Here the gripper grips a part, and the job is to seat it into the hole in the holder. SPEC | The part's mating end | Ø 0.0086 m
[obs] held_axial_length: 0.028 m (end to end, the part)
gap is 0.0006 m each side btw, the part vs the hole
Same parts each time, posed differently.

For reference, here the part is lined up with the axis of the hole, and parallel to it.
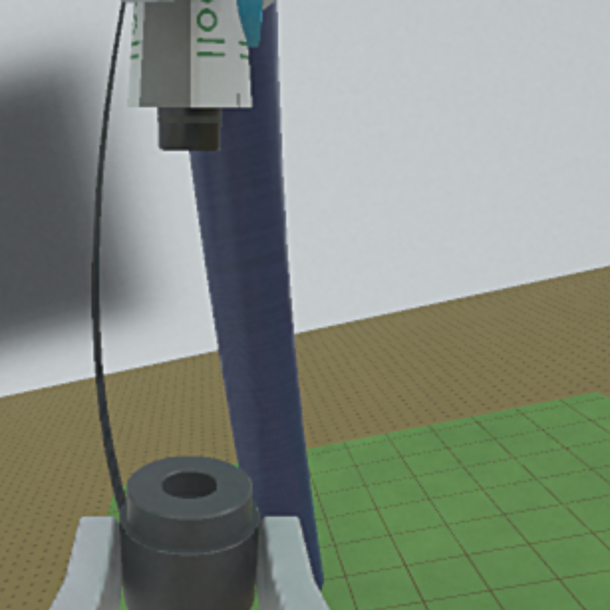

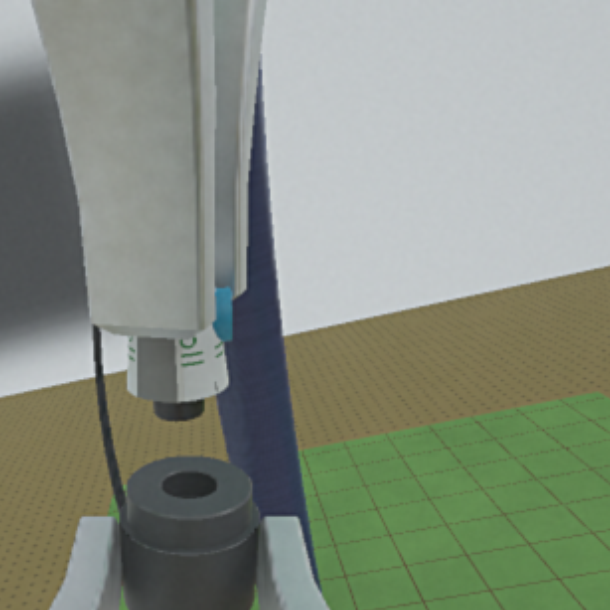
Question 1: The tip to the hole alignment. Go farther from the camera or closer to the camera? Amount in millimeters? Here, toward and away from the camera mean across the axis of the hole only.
1.2 mm closer
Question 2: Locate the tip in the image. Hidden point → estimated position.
(179, 411)
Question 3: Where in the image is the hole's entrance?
(189, 483)
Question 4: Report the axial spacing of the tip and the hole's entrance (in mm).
13.2

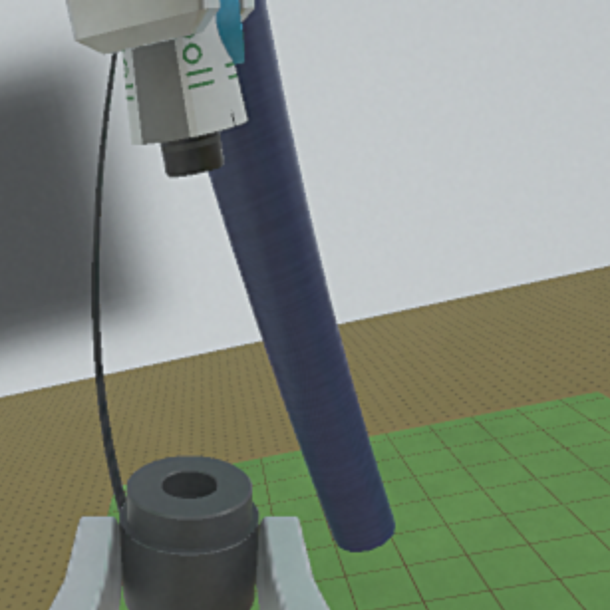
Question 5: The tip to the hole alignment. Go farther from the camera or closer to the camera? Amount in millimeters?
4.1 mm closer
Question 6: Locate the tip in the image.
(195, 170)
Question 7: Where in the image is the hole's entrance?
(189, 483)
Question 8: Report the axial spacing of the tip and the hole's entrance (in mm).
50.1

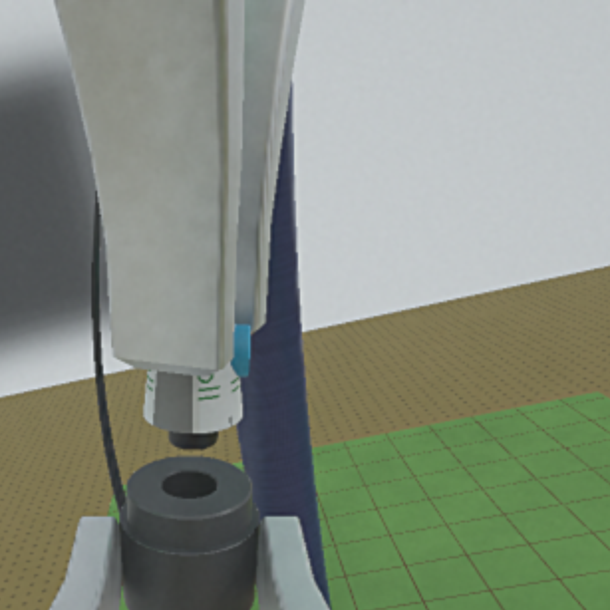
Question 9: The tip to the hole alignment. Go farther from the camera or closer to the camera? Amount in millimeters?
1.7 mm closer
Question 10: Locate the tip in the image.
(193, 439)
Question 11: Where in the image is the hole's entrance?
(189, 483)
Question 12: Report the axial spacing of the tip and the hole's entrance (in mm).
7.7

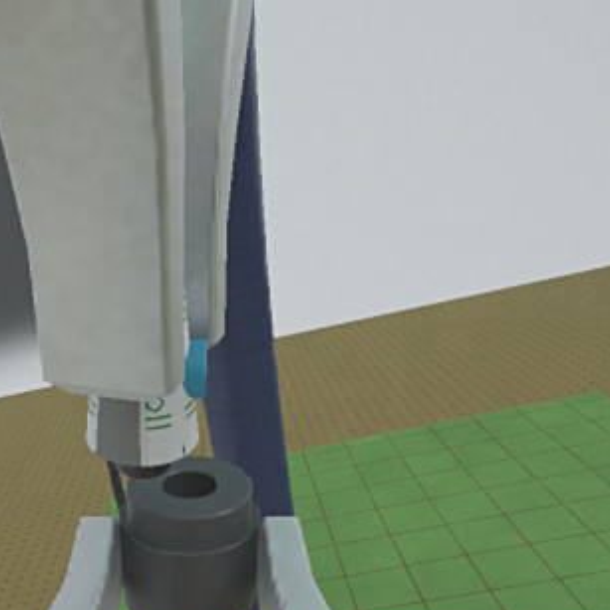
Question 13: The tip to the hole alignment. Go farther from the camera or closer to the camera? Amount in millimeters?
11.3 mm farther
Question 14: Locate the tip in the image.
(143, 463)
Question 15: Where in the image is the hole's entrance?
(189, 483)
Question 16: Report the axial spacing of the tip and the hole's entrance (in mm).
10.0
